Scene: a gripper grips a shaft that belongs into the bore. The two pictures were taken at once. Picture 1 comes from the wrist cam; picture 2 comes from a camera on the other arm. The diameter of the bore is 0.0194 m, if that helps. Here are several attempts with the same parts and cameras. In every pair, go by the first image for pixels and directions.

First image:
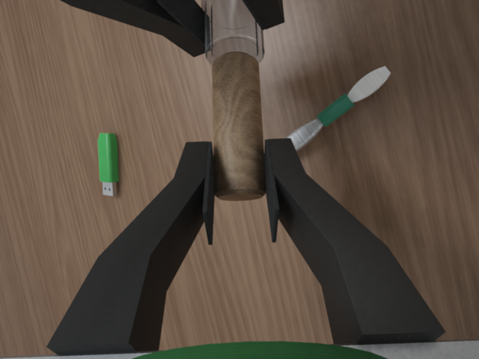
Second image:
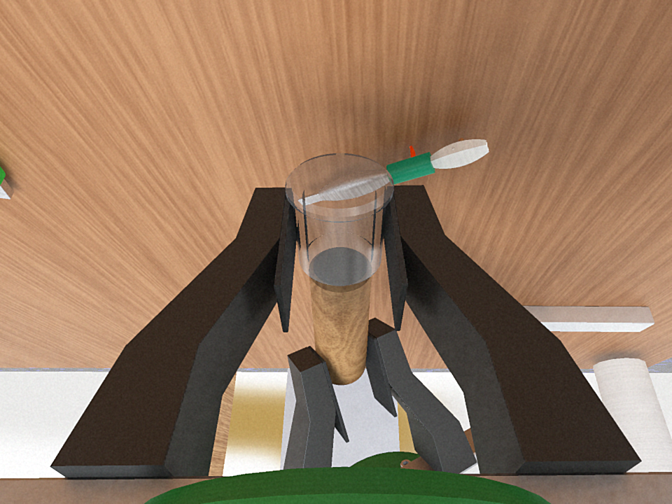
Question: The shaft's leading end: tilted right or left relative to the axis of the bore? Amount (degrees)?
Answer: 0.0°
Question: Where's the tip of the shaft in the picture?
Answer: x=235, y=64
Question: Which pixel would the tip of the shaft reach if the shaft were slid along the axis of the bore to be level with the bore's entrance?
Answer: x=235, y=55
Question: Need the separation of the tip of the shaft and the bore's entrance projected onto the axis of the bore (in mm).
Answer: 4.0

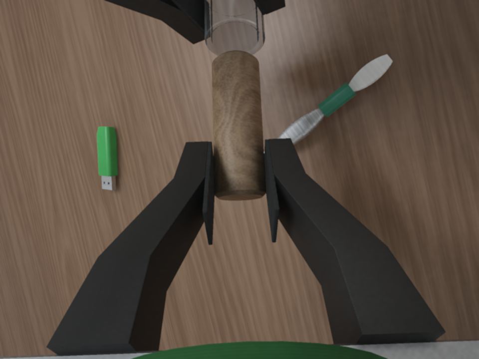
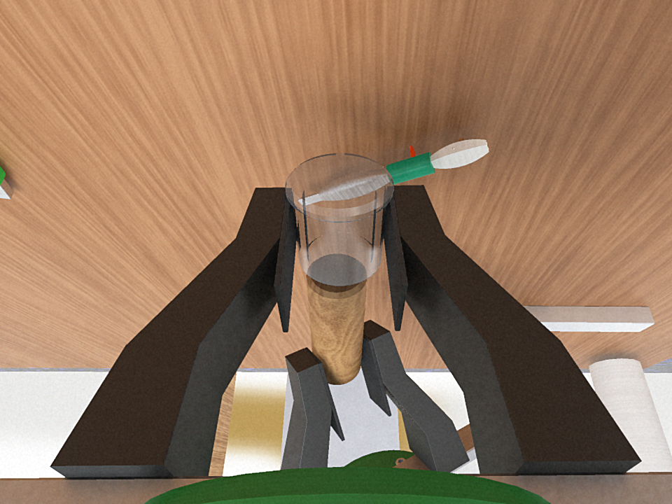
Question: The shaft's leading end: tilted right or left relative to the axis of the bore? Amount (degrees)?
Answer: 0.0°
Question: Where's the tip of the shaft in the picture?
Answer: x=235, y=62
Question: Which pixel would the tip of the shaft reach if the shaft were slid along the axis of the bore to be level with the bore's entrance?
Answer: x=234, y=44
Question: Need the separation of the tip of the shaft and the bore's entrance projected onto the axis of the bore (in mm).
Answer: 8.6
